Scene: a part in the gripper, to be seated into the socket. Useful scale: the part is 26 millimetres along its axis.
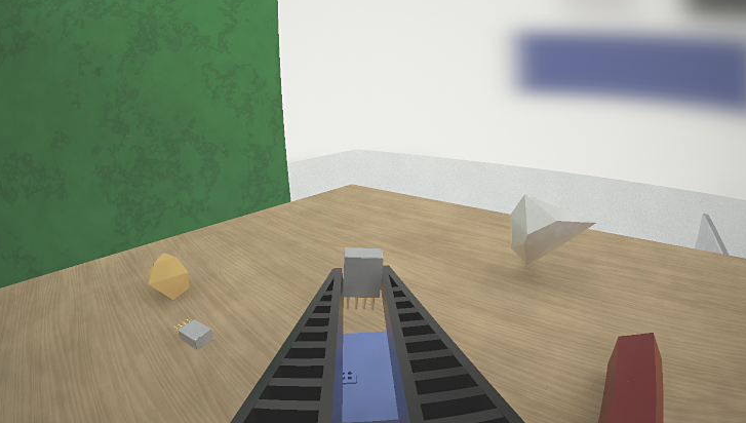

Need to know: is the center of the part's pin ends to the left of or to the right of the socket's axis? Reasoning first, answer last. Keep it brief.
Tip at (360, 306), socket at (338, 375)
Gap along the axis ≈ 40.0 mm
Pushed straight in, it lands at (364, 371)
Its miss has a component of 25.9 px right
Scale that way ≈ 2.07 px/mm
Offset = 25.9 / 2.07 = 12.5 mm
Answer: right
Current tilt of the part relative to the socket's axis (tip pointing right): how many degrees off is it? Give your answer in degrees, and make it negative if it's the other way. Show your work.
Tip at (360, 306)
20 mm back along its center line: (362, 266)
If it were straight, that would be at (357, 265)
The difference has a component of 5.0 px right
At about 2.49 px/mm, that's 5.0 / 2.49 = 2.0 mm
Its top leans asin(2.0 / 20) = 6° that way, so its tip points left
Answer: -6
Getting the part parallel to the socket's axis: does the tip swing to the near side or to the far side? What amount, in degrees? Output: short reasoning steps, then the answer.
If it were straight, the part would be seen about 56° from end-on
It's seen about 53° from end-on
Its top leans 56 - 53 = 3° to the near side, so its tip points to the far side
Answer: near side, 3 deg
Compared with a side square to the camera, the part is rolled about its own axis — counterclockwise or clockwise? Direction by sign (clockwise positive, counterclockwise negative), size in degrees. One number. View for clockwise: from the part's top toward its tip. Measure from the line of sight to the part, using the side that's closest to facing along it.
-4
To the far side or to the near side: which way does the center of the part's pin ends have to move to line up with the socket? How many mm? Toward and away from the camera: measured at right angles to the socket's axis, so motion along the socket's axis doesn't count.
near side, 1.2 mm
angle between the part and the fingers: 87 deg
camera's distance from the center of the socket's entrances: 17.7 cm
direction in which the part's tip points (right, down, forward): [-0.06, 0.96, 0.29]
